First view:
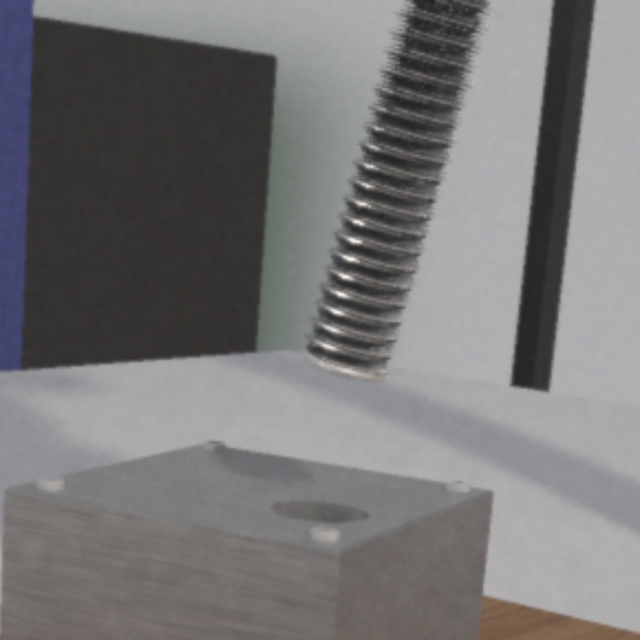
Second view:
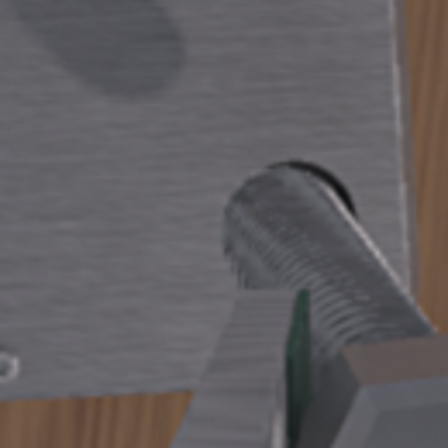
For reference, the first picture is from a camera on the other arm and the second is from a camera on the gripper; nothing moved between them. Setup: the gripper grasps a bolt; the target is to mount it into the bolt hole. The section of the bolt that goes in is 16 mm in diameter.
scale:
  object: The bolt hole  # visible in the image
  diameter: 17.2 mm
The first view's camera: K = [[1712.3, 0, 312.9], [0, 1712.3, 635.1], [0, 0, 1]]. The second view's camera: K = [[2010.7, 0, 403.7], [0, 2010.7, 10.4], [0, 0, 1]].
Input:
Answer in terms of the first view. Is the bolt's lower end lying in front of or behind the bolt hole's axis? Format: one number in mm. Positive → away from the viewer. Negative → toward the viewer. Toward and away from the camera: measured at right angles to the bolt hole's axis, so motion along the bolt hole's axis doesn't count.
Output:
+4.5

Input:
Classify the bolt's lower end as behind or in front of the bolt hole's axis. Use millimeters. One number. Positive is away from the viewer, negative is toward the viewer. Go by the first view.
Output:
+4.5

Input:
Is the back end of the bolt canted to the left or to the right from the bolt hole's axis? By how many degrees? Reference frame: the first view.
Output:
right, 11 deg

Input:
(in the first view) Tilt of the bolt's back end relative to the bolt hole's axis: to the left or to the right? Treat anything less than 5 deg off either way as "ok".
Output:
right

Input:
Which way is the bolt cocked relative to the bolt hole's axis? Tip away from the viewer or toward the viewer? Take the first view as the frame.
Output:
away

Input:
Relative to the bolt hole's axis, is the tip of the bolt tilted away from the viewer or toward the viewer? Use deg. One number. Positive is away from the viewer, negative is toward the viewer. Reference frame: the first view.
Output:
+7
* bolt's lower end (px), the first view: [343, 366]
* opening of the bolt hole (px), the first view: [318, 511]
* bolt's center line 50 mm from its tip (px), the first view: [428, 68]
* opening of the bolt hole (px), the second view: [295, 221]
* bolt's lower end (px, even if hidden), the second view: [279, 225]
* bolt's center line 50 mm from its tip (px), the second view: [349, 341]
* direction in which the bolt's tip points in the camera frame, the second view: [-0.20, -0.14, 0.97]
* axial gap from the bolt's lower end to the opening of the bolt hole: 24.3 mm
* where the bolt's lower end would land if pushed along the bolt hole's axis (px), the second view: [293, 185]
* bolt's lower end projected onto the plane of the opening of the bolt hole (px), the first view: [331, 507]
